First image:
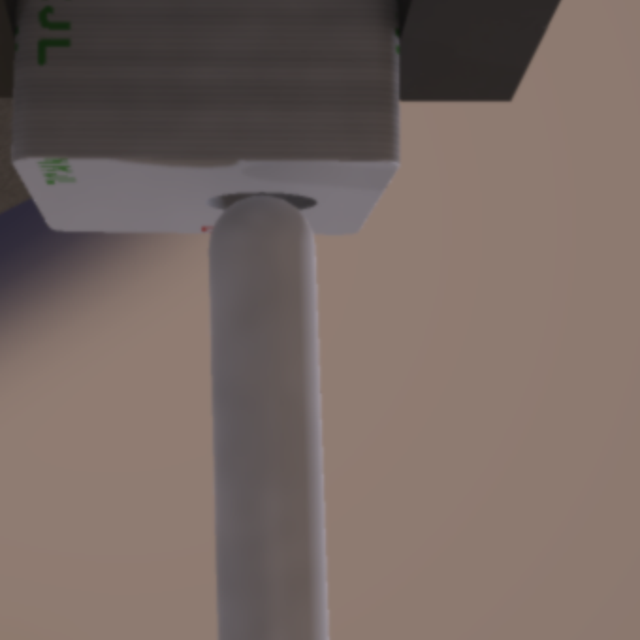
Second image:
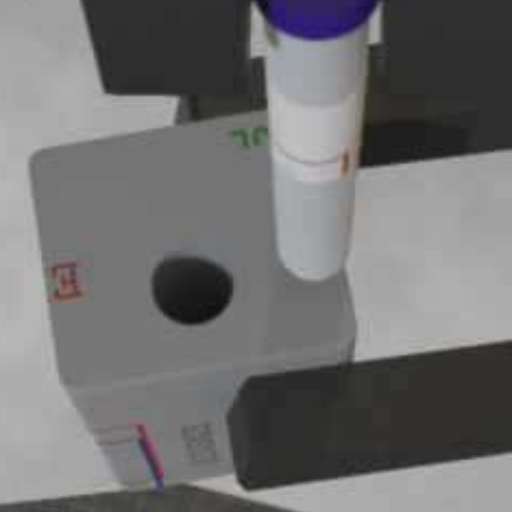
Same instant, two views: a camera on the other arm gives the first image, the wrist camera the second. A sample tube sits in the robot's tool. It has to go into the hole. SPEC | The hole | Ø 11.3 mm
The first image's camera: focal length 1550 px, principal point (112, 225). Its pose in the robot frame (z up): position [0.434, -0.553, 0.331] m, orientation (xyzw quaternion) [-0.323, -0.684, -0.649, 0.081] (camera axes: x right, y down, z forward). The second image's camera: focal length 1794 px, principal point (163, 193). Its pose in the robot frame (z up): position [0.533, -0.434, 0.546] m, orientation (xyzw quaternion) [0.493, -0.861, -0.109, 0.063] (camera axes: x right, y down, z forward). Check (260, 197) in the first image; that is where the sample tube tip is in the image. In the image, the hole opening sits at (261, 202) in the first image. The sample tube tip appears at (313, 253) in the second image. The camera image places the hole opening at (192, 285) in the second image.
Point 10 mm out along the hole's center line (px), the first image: (260, 300)
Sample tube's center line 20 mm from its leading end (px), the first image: (266, 419)
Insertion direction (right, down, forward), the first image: [0.02, -0.99, 0.16]
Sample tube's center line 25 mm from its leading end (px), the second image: (314, 201)
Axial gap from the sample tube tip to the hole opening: 2.6 mm
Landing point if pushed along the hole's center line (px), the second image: (313, 258)
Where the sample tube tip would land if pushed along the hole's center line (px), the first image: (260, 169)

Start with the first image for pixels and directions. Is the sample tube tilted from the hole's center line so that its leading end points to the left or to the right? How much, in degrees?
Left, 2°

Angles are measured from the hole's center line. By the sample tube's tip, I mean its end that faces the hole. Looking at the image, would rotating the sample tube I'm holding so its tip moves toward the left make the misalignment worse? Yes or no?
Yes

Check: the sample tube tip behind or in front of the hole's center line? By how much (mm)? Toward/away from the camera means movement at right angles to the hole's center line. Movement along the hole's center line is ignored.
In front, 16.8 mm
